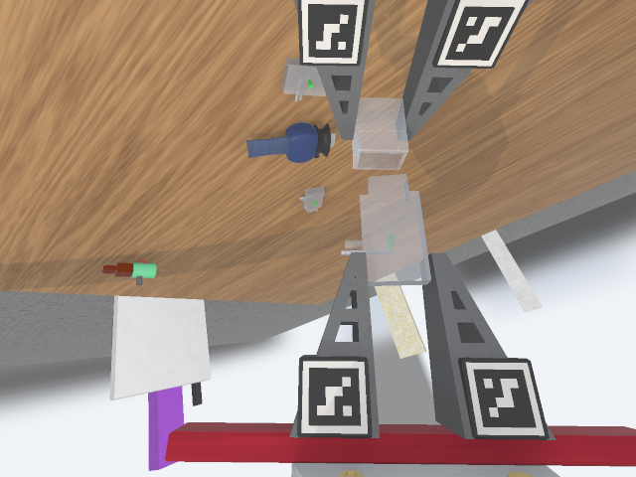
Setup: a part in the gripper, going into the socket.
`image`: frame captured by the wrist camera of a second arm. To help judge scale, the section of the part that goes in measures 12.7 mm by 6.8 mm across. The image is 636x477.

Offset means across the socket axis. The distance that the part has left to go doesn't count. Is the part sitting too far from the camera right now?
Yes
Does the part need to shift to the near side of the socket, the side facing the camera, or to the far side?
near
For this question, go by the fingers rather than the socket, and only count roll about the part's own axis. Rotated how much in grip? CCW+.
+10°
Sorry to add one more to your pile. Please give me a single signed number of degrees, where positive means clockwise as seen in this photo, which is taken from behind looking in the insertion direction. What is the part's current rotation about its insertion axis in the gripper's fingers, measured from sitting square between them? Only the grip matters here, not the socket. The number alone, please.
-10
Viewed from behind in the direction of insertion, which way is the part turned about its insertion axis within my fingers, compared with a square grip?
Anticlockwise
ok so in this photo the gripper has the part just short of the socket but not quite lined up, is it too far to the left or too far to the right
too far to the right
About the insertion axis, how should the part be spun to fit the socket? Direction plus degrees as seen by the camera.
CW 10°
